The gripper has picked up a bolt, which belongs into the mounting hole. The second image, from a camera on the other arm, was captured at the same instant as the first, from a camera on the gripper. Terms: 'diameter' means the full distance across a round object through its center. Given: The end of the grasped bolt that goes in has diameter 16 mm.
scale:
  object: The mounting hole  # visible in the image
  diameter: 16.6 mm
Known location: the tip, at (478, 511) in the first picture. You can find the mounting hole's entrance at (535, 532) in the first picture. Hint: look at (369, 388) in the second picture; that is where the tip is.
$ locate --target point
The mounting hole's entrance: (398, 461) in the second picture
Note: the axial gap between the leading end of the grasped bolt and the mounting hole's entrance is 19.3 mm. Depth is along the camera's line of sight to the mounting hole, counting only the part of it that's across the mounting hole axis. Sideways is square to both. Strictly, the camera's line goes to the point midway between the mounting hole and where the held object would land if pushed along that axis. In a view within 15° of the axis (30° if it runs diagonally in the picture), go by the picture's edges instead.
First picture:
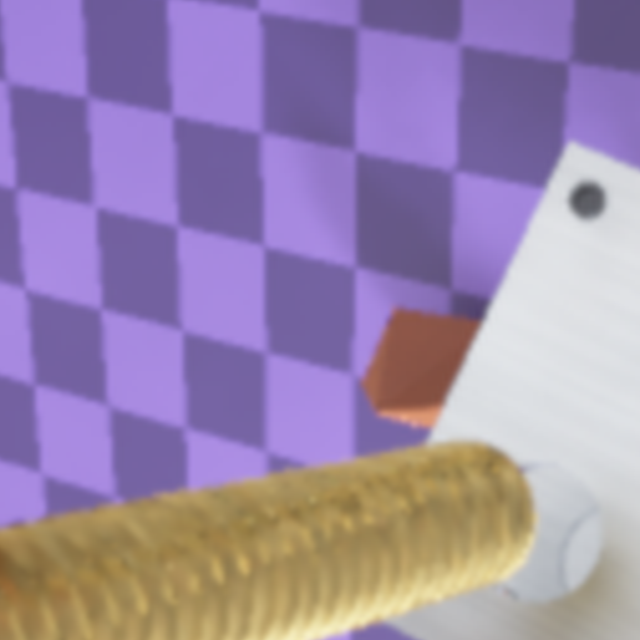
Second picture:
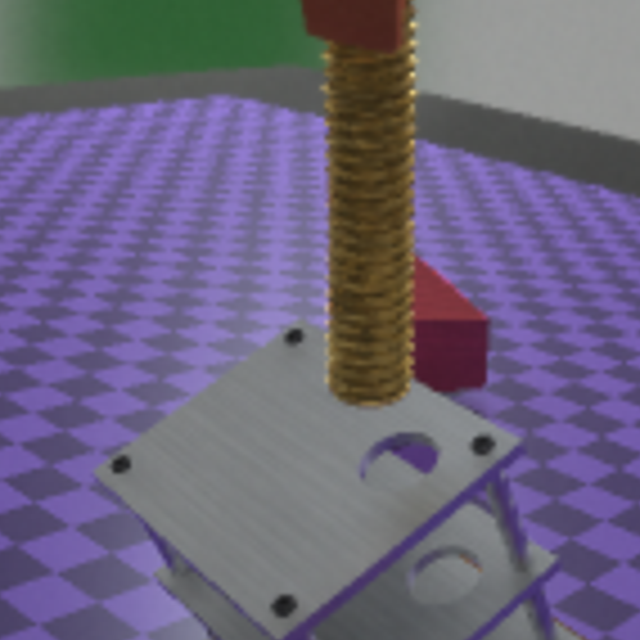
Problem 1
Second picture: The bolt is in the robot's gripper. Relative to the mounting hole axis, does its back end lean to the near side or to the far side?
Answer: Far side
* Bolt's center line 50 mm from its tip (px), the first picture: (147, 595)
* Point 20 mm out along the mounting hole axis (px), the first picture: (476, 509)
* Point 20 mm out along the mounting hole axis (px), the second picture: (367, 385)
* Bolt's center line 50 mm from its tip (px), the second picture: (370, 135)
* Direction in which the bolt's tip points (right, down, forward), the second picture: [0.05, 0.88, 0.47]
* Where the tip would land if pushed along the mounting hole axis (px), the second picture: (398, 461)
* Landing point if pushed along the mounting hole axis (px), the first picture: (535, 532)
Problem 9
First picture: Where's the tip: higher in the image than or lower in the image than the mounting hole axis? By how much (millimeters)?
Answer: 0.0 mm
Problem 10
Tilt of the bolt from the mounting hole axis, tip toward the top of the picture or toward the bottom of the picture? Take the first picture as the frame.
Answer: Up
